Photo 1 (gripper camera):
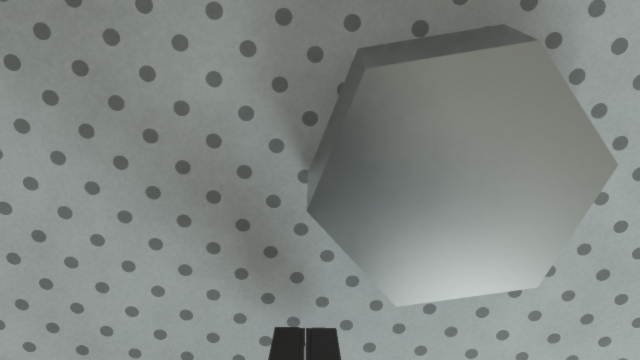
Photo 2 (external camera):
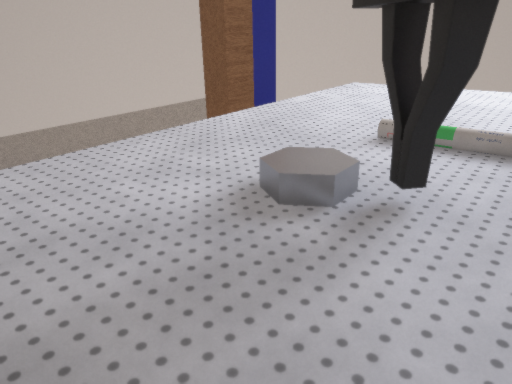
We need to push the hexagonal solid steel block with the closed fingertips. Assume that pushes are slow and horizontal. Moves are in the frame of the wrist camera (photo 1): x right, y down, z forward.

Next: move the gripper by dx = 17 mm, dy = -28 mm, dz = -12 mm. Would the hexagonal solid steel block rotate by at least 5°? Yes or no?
No

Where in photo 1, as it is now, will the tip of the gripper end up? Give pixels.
(384, 233)

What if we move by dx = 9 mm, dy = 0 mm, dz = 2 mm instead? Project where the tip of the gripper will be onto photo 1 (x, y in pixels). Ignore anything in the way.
(344, 346)
